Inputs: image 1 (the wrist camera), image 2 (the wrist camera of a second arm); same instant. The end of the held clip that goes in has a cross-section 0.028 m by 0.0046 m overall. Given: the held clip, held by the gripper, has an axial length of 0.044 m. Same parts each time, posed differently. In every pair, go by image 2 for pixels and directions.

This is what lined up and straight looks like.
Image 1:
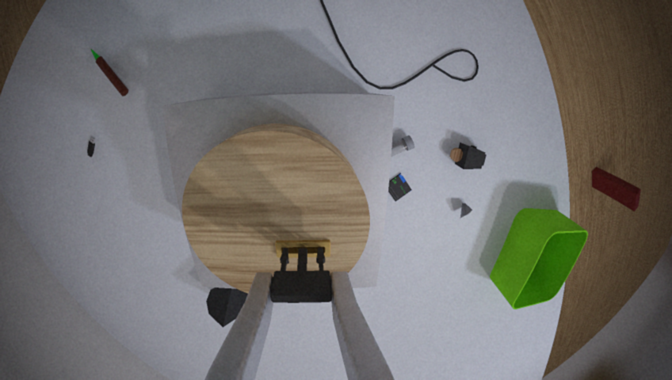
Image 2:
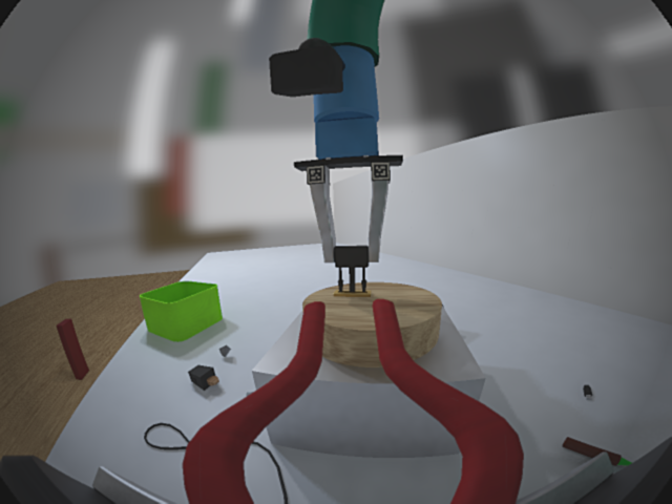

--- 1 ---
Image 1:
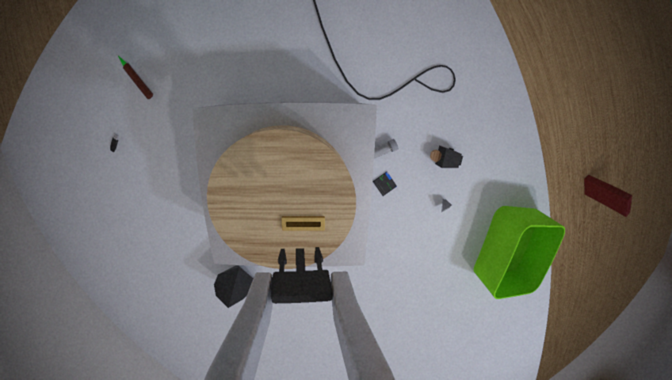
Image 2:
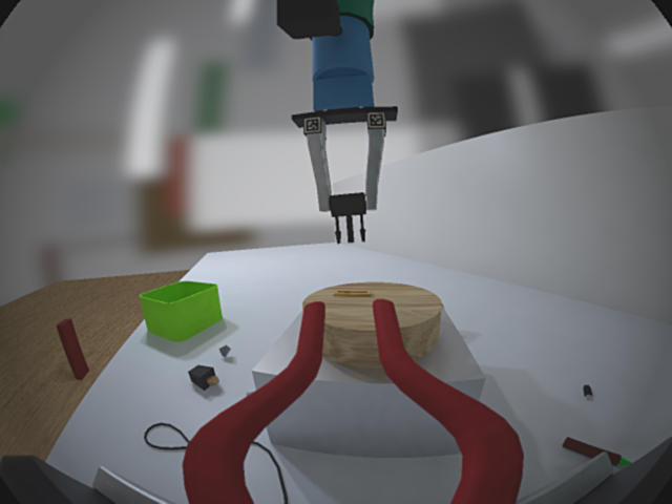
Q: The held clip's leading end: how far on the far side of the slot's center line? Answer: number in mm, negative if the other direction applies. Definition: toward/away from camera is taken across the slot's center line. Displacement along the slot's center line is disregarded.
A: -5.5
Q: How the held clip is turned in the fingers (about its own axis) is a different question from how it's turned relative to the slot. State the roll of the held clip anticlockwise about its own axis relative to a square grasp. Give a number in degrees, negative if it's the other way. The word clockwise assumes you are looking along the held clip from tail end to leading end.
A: -0.1
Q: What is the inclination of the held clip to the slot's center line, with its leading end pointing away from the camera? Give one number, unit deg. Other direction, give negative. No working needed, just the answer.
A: -2.6
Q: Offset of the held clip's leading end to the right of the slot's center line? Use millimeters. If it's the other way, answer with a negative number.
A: 0.0
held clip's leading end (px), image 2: [351, 242]
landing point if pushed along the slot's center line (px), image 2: [352, 293]
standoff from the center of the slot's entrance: 48.0 mm

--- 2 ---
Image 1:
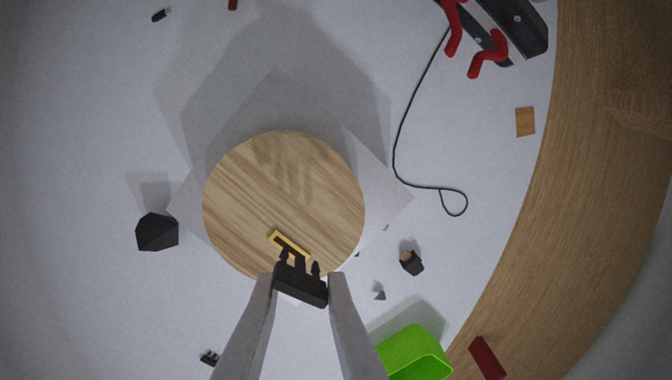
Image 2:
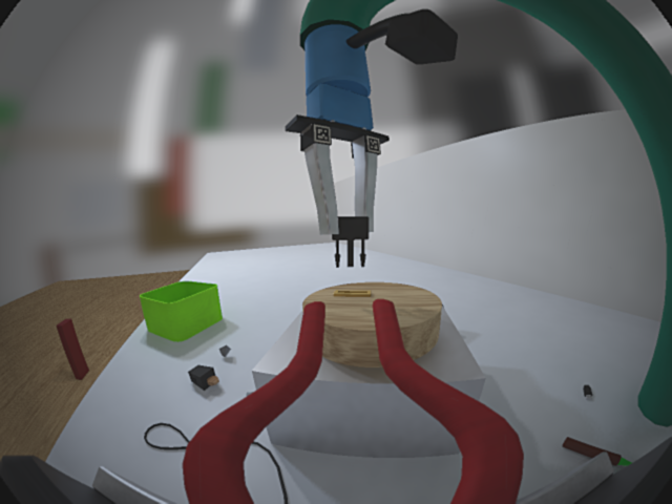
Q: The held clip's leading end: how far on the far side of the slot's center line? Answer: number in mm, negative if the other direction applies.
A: -13.5
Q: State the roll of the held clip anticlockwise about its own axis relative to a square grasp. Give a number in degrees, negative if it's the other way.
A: -31.3
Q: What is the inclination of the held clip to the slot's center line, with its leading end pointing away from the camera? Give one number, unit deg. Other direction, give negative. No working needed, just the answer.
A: 4.8
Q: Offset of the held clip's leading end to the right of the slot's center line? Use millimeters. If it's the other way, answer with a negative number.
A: -1.5
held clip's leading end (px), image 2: [350, 266]
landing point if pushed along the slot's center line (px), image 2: [350, 296]
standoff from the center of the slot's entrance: 27.6 mm

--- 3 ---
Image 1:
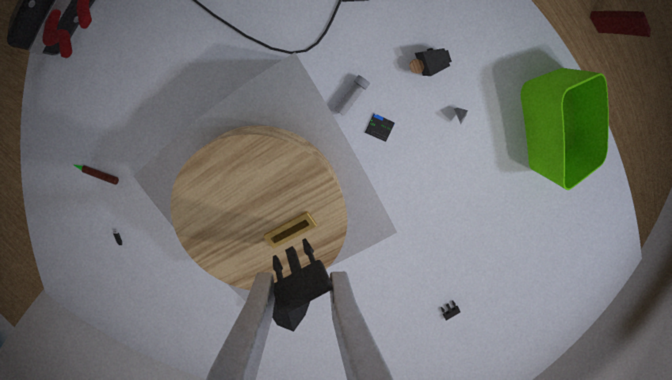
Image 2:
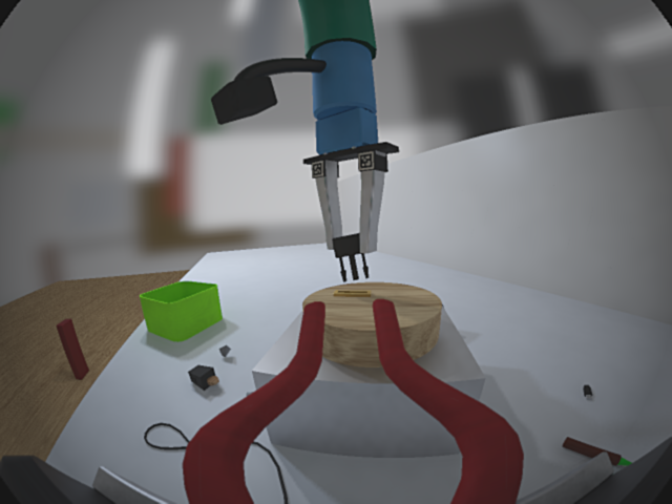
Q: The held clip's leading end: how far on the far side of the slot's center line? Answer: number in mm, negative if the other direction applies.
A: 6.0
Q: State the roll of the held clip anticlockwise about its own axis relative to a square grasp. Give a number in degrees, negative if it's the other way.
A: 25.9
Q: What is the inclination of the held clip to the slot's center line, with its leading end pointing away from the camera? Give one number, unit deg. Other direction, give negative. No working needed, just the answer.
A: -8.3
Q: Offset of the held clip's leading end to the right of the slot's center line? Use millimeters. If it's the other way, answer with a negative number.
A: 3.8
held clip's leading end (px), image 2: [356, 280]
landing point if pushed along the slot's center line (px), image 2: [356, 290]
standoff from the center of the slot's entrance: 10.2 mm
